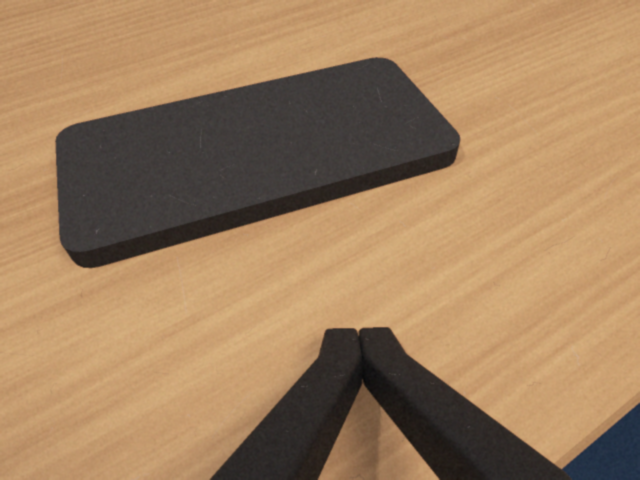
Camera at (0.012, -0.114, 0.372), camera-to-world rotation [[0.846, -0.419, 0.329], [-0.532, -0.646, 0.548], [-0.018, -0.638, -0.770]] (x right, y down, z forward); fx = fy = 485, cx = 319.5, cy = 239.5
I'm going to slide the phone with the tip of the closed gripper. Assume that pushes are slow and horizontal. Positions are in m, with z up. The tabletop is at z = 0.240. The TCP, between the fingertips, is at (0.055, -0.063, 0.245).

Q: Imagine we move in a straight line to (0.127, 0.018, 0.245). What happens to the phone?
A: It slides, and turns counterclockwise by about 25° (seen from above).

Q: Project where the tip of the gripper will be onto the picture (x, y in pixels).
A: (388, 117)

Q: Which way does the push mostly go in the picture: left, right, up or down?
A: up

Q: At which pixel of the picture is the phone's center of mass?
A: (257, 145)

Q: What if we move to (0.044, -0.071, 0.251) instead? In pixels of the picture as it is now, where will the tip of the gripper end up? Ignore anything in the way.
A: (343, 374)

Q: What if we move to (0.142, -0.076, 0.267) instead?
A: (628, 197)

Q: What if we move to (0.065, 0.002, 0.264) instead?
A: (275, 156)

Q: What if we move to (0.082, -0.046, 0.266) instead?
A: (405, 220)

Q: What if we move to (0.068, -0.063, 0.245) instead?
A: (396, 321)
